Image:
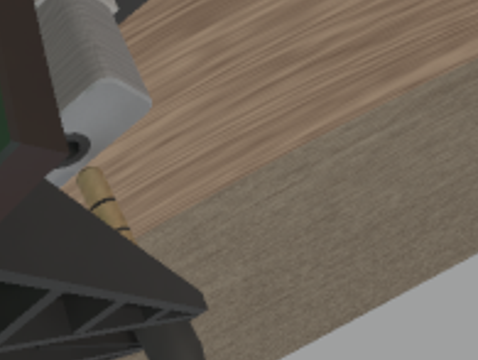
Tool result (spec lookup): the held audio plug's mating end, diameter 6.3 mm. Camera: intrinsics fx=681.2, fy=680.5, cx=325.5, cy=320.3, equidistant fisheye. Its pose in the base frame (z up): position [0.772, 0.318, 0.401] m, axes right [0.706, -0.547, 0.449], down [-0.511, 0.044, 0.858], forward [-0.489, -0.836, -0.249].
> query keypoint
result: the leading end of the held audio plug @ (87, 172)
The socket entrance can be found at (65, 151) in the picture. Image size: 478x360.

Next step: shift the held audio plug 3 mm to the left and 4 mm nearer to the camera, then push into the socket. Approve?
No. Tilt the held audio plug's back end 4 deg to the left and 8 deg nearer to the camera, pivoting on its tip. Then make that move, and slide it straight in.

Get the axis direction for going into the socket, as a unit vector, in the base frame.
[0.00, 0.00, -1.00]

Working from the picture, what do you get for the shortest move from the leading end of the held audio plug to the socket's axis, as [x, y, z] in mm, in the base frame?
[0.5, 4.6, 0.0]

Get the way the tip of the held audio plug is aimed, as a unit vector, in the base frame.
[0.05, 0.14, -0.99]

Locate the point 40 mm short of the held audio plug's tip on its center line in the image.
(163, 330)

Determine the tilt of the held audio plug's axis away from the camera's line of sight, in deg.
64 deg

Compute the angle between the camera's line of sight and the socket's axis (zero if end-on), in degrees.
53 deg

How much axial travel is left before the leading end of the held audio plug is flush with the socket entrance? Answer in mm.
5 mm

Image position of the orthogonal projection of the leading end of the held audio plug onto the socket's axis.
(71, 168)

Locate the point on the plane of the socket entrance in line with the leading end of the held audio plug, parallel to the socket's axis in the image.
(80, 155)
